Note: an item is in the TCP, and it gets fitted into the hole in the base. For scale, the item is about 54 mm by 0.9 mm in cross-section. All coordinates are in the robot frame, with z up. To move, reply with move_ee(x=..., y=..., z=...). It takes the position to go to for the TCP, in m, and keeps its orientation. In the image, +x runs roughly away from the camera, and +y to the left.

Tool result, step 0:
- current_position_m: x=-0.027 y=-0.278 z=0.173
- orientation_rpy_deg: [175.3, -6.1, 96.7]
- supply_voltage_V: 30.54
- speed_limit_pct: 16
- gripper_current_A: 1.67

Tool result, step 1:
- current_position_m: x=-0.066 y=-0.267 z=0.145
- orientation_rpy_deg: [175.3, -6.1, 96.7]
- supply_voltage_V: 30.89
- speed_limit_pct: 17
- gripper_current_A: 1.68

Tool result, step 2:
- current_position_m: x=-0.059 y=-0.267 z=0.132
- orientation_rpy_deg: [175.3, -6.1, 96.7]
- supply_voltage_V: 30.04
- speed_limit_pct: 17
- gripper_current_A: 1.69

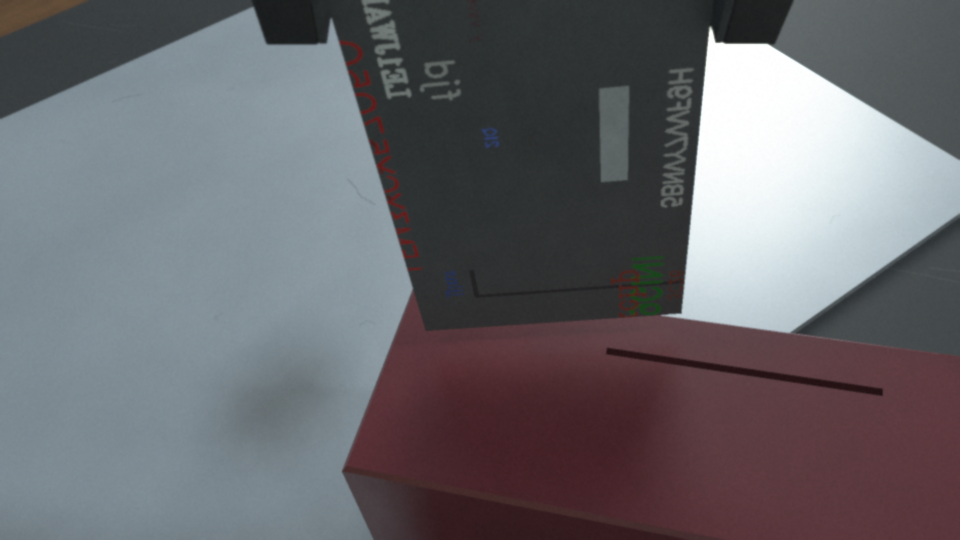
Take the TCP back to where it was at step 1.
move_ee(x=-0.066, y=-0.267, z=0.145)
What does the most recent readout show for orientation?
[175.3, -6.1, 96.7]
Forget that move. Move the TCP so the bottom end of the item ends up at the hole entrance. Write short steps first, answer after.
Now at x=-0.059 y=-0.267 z=0.132
Move by x=-0.007 y=-0.039 z=-0.006
x: -0.059 - 0.007 = -0.066
y: -0.267 - 0.039 = -0.306
z: 0.132 - 0.006 = 0.126
So: move_ee(x=-0.066, y=-0.306, z=0.126)
